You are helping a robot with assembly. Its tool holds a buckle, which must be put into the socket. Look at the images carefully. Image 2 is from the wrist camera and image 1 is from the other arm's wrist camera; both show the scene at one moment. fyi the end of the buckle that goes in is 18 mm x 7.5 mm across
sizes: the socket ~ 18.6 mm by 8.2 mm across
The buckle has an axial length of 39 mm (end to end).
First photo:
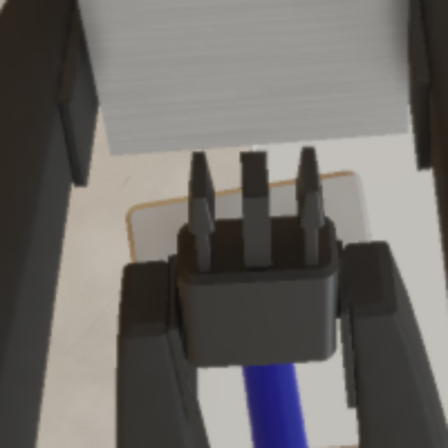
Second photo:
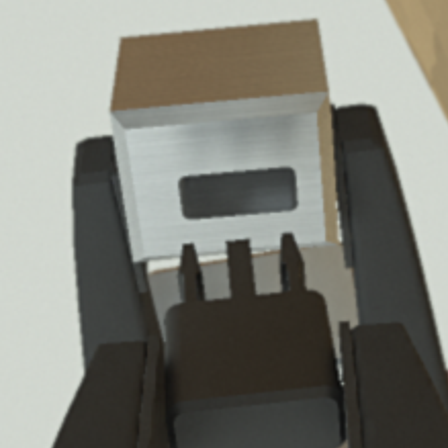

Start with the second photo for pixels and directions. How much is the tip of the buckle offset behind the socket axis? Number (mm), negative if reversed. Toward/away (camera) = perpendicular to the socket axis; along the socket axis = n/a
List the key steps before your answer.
Leading end at (239, 259), socket at (238, 193)
Gap along the axis ≈ 19.2 mm
Pushed straight in, it lands at (238, 193)
Its miss has a component of 0.1 px toward the viewer
Scale that way ≈ 5.49 px/mm
Offset = 0.1 / 5.49 = 0.0 mm
Answer: 0.0
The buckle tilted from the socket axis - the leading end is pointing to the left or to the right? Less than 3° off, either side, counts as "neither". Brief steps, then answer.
Leading end at (239, 259)
30 mm back along its center line: (252, 385)
If it were straight, that would be at (243, 386)
The difference has a component of 9.8 px to the right
At about 7.82 px/mm, that's 9.8 / 7.82 = 1.3 mm
Its tail end leans asin(1.3 / 30) = 2° that way, so its leading end points to the left
Answer: neither
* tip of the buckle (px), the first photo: (254, 171)
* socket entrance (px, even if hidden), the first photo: (244, 74)
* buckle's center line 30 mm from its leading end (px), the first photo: (259, 300)
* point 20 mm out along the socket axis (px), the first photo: (254, 175)
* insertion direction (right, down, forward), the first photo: [-0.05, -0.75, -0.66]
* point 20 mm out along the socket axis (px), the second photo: (240, 262)
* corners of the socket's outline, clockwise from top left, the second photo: (176, 176), (295, 165), (299, 210), (182, 220)
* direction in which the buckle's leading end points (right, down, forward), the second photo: [-0.05, -0.54, 0.84]
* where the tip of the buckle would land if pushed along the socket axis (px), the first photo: (244, 74)
